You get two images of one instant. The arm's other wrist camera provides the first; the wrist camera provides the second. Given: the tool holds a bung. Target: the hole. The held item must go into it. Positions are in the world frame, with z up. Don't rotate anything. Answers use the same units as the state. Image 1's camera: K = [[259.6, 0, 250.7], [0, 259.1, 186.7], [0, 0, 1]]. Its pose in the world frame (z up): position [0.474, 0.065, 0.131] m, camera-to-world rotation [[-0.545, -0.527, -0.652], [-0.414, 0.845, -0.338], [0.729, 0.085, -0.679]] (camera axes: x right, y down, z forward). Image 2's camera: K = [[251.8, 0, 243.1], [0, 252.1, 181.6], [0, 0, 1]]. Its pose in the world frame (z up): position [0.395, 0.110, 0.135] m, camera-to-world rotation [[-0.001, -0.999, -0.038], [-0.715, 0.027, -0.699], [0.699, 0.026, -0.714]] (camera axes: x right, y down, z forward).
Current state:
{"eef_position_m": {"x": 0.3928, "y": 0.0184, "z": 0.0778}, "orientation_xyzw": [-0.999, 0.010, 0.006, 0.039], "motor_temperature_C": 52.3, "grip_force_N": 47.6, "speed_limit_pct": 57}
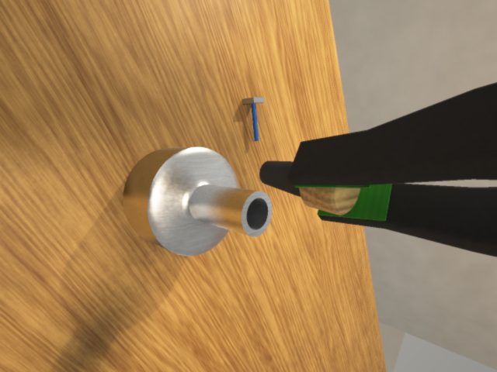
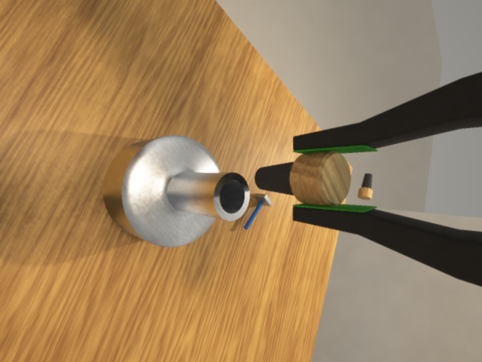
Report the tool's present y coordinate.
0.0184 m
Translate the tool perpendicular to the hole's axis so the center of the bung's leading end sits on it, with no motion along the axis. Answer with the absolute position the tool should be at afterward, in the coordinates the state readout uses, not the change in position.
{"x": 0.3848, "y": 0.0371, "z": 0.0778}
